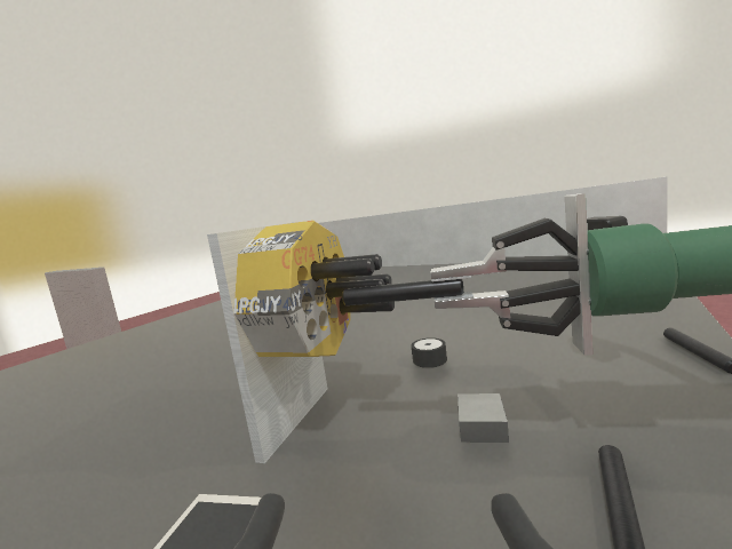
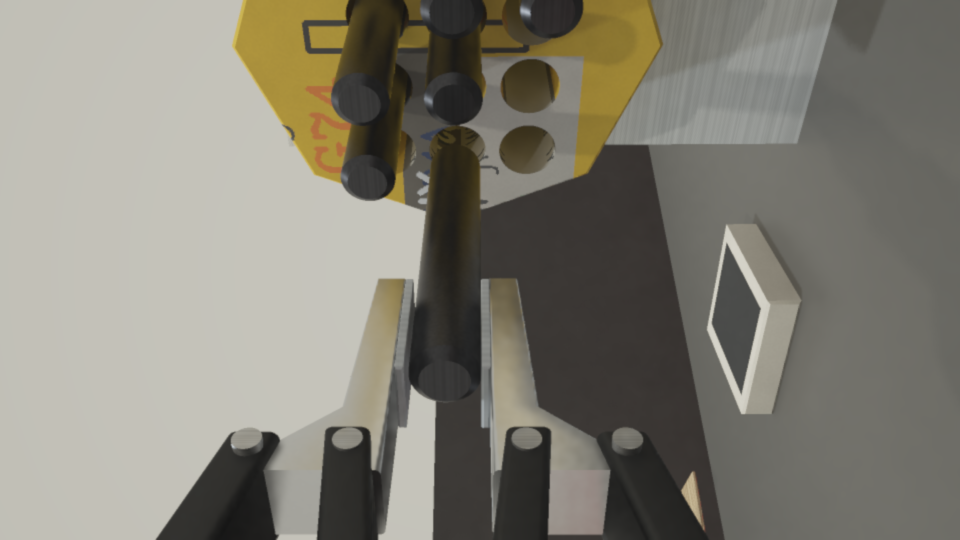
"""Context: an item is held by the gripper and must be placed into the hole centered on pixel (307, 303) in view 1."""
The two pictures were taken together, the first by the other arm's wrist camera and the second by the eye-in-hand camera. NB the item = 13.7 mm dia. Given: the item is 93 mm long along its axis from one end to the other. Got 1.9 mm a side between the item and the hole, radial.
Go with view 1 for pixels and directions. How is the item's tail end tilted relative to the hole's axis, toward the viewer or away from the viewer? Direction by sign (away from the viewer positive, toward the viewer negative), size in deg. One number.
7

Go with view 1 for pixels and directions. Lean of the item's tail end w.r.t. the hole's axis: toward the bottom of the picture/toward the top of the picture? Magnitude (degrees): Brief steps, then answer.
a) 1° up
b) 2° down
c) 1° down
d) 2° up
Leading end at (343, 297)
50 mm back along its center line: (405, 291)
If it were straight, that would be at (404, 294)
The difference has a component of 2.7 px toward the top of the picture
At about 1.32 px/mm, that's 2.7 / 1.32 = 2.0 mm
Its tail end leans asin(2.0 / 50) = 2° that way, so its leading end points toward the bottom of the picture
So: d

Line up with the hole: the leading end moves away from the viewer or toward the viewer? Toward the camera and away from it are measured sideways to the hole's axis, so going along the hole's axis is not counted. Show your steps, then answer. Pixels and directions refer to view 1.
View 1: leading end at (343, 297), hole at (307, 303)
View 2: leading end at (455, 164), hole at (457, 150)
Let g be the gap along the axis, d the offset away from view 1's camera, and s the offset downward in view 1
s ≈ -3.1 mm
In view 1 it looks 28.6 mm out along the axis: 0.87 g + 0.49 d = 28.6
In view 2 it looks 3.8 mm out along the axis: 0.52 g - 0.83 d + 0.19 s = 3.8
Solving: g = 26.5 mm, d = 11.3 mm
So: toward
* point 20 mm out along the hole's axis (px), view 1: (330, 302)
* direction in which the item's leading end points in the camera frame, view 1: [-0.97, 0.11, 0.23]
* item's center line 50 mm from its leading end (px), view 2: (450, 259)
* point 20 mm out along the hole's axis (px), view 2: (457, 186)
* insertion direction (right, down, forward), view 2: [-0.01, -0.64, 0.77]
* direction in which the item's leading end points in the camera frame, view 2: [0.00, -0.54, 0.84]
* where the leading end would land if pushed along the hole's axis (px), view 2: (456, 117)
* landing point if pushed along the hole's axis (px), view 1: (314, 299)
